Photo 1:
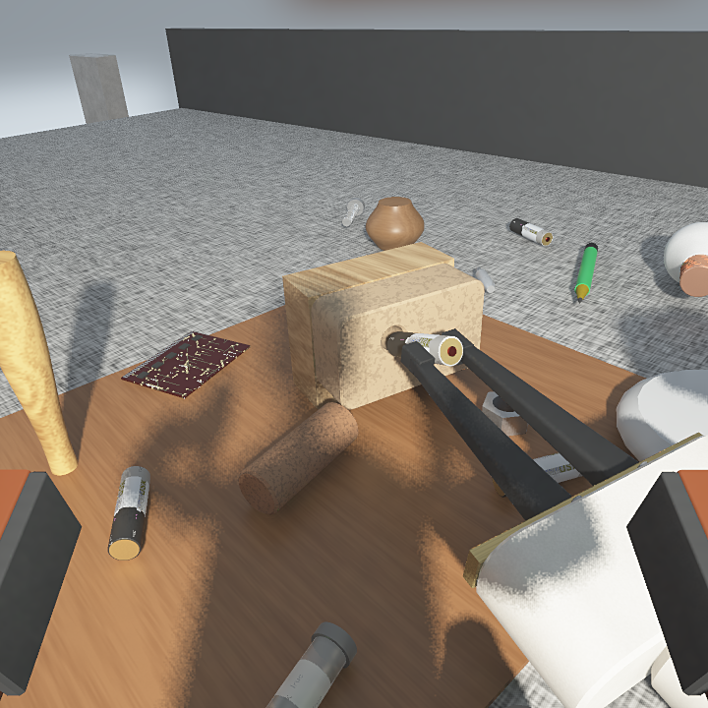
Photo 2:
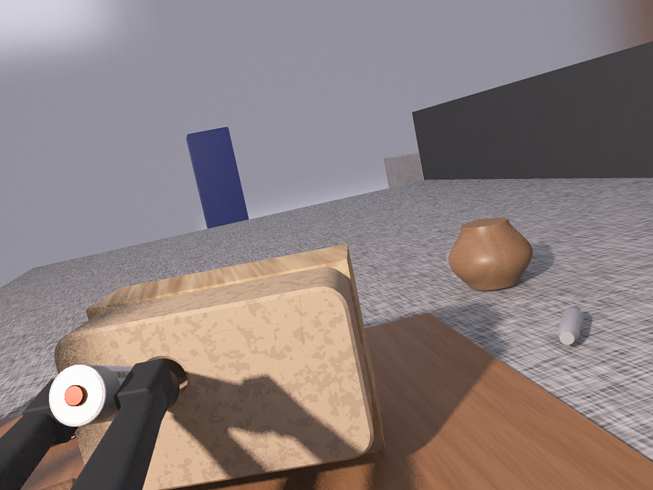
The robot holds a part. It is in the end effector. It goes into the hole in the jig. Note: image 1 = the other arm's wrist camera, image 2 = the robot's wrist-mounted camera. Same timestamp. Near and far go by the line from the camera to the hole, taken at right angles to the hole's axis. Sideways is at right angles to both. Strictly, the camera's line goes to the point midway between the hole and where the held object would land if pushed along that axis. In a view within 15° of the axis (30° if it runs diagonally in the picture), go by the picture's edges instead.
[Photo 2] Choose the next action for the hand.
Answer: Tilt the part's tail end 4.3° right and 21.3° toward the bottom of the picture, pivoting on its tip. Move the part 0.8 mm toward the top of the picture. Then push it straight in.
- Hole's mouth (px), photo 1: [393, 339]
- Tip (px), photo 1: [398, 344]
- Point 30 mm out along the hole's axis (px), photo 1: [425, 363]
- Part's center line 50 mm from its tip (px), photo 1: [451, 351]
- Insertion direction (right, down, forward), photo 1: [-0.49, -0.43, 0.76]
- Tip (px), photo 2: [158, 389]
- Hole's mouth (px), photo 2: [163, 381]
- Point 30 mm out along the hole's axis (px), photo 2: [130, 423]
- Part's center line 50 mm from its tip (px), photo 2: [76, 395]
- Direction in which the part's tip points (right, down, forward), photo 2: [0.12, 0.21, 0.97]
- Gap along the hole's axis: 4.9 mm
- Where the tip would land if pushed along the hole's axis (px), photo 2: [163, 383]
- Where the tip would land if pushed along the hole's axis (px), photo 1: [393, 340]
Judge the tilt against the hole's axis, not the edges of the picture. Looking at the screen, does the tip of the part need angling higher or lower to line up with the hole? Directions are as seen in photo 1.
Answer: Higher
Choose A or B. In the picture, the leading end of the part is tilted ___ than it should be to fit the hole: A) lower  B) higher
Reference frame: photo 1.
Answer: A
